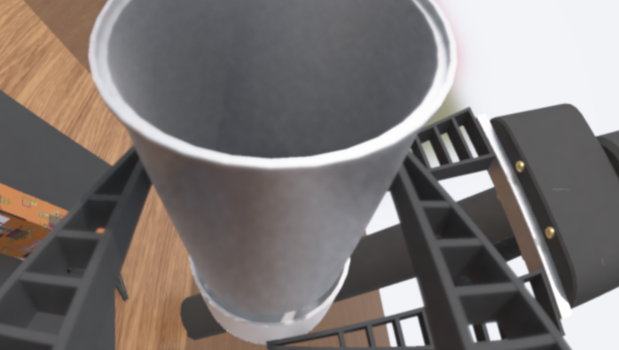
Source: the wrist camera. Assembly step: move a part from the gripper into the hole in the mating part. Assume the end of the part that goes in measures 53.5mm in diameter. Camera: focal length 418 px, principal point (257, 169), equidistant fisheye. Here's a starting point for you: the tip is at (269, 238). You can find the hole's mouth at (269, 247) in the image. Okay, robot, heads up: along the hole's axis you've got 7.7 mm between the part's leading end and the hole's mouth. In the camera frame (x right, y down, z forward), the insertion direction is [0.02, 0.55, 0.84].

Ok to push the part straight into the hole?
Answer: Yes. It's lined up and straight, so push it straight in.

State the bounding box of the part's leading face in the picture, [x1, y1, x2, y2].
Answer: [192, 173, 346, 314]

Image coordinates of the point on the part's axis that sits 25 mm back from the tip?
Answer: (270, 204)

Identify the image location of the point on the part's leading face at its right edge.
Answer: (346, 239)

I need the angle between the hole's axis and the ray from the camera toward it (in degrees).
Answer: 22

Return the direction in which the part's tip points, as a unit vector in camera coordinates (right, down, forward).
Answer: [0.02, 0.55, 0.84]

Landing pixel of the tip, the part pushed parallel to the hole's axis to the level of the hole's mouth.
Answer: (269, 247)

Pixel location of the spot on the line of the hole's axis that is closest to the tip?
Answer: (269, 238)

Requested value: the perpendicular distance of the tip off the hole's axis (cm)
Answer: 0.01
